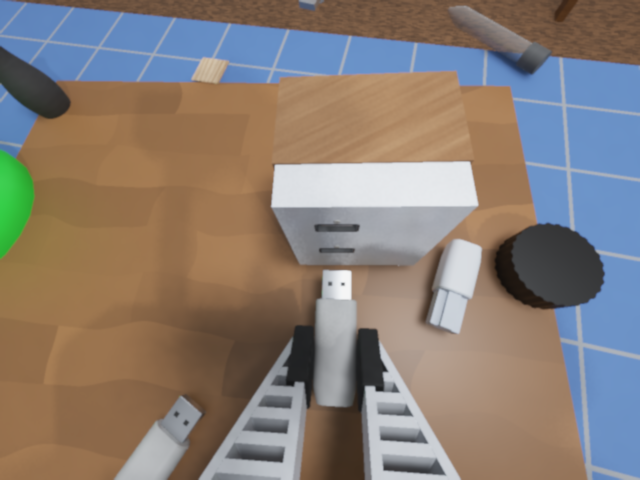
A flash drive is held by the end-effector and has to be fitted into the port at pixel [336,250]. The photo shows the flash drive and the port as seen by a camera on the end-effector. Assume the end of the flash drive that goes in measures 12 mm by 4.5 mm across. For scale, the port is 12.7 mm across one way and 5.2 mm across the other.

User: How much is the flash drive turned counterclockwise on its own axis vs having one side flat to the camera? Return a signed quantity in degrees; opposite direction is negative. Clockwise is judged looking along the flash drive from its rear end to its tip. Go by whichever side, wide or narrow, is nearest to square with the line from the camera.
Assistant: 0
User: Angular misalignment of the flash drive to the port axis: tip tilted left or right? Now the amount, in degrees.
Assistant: 1 degree right
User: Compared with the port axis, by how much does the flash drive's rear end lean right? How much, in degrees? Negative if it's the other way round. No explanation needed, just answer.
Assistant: -1
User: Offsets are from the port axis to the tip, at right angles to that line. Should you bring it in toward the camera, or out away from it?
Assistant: In toward the camera
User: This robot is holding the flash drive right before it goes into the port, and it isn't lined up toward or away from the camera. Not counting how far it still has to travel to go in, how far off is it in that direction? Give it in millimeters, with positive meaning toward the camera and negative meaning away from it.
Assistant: -13 mm
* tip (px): (336, 271)
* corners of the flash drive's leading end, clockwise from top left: (322, 269), (351, 270), (350, 272), (323, 271)
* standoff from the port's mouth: 5 mm
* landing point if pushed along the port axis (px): (336, 259)
